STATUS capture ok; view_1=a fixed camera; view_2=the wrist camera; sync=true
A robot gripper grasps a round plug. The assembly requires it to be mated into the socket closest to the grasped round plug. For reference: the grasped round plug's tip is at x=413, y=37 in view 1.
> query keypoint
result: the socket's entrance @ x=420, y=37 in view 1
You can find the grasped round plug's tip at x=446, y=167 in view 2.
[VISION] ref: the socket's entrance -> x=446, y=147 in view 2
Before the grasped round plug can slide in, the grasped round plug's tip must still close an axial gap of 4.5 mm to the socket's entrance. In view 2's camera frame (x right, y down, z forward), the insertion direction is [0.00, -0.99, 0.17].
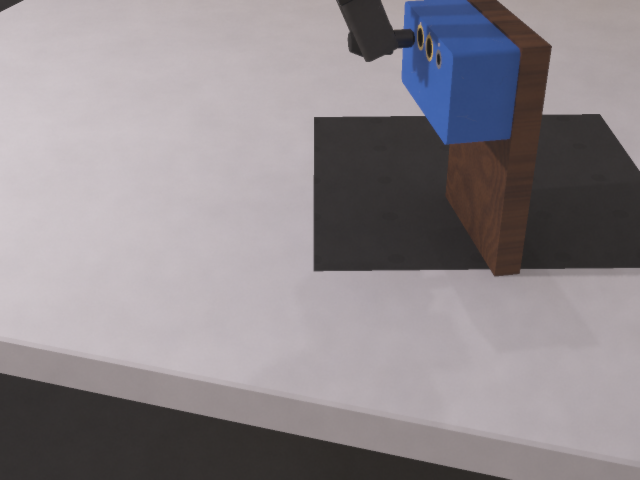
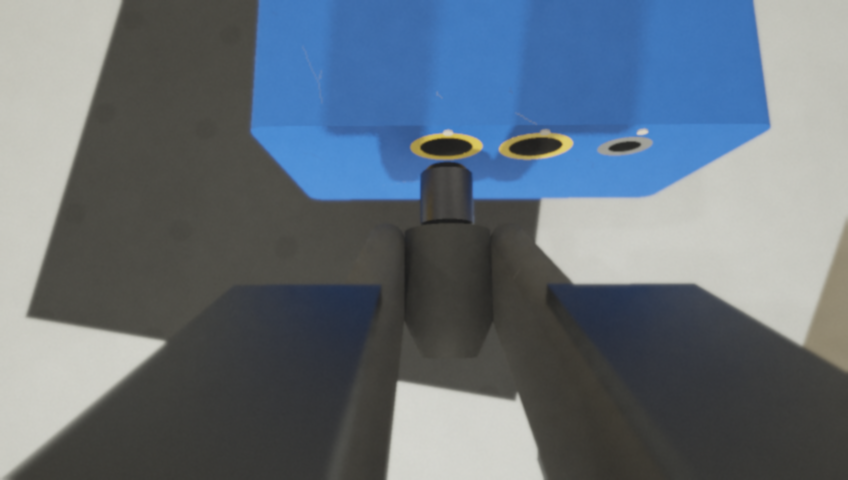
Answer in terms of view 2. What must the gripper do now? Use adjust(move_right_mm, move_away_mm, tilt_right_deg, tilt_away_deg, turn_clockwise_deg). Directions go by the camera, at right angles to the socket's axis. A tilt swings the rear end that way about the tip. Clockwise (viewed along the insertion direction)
adjust(0.1, -0.1, 0, 0, 0)
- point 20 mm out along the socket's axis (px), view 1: x=388, y=39
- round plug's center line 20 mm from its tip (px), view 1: x=380, y=40
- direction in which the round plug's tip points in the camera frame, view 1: [0.98, -0.10, 0.14]
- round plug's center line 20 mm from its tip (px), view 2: x=447, y=260
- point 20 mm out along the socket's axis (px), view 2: x=447, y=239
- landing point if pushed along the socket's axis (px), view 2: x=445, y=147
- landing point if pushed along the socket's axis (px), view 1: x=420, y=37
